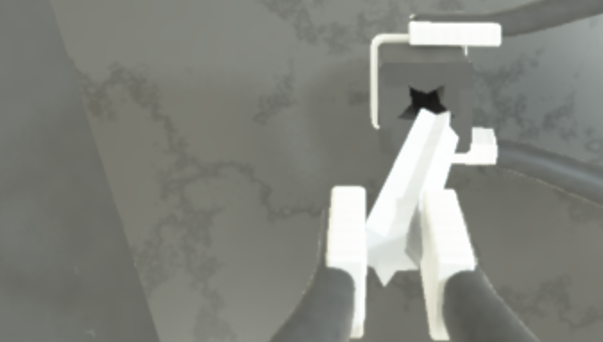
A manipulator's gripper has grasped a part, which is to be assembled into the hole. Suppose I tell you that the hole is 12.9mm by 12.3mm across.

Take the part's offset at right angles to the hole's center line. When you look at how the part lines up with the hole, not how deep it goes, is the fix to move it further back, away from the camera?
No
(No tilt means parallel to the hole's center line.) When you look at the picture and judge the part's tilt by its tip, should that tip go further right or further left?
The tip should go further left.
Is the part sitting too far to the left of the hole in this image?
No
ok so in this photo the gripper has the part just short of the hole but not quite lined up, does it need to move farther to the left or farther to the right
farther to the left
